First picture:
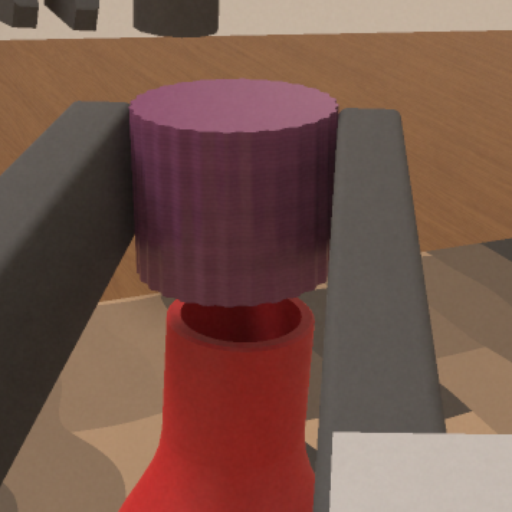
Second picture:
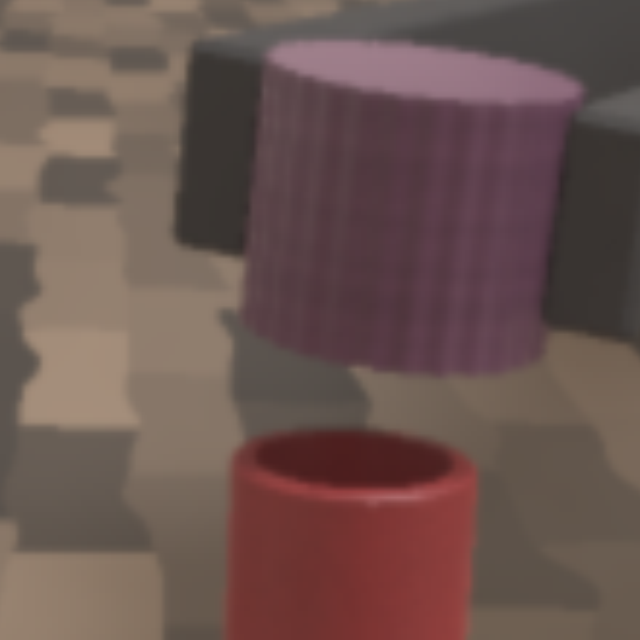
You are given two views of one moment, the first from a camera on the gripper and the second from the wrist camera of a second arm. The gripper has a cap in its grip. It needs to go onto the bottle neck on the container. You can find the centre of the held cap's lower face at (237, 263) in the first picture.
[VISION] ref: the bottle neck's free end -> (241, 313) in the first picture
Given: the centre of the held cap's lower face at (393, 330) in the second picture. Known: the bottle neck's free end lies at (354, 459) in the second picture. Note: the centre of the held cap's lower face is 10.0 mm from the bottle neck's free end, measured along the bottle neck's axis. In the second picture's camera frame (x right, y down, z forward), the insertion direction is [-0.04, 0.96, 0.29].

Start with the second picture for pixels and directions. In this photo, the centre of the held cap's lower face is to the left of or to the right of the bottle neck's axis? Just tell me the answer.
right

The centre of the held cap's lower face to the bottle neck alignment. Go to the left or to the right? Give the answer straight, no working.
left
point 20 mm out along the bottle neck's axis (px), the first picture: (250, 179)

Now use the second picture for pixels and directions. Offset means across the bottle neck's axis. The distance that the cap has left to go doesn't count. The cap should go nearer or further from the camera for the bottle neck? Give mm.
Nearer, 4.8 mm.

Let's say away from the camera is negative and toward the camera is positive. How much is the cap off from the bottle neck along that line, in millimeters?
-4.8 mm
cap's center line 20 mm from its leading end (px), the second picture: (421, 94)
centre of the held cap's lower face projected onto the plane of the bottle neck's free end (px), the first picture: (233, 331)
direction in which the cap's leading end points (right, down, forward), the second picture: [-0.11, 0.94, 0.31]

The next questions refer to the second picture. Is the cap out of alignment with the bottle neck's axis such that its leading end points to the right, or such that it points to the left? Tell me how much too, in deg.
left, 4°

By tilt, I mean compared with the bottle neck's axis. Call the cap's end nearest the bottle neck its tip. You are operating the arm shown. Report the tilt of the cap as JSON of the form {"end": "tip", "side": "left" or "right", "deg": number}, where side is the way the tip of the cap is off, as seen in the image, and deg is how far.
{"end": "tip", "side": "left", "deg": 4}
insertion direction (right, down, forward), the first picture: [-0.10, 0.94, 0.31]
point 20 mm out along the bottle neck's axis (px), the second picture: (366, 222)
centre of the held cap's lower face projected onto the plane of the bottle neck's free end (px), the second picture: (386, 445)
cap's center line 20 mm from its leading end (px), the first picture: (235, 118)

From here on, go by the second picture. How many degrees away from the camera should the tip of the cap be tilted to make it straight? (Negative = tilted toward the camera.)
-2°

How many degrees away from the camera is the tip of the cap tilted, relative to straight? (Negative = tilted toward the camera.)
2°

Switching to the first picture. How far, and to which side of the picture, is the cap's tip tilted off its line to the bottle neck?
4° to the right
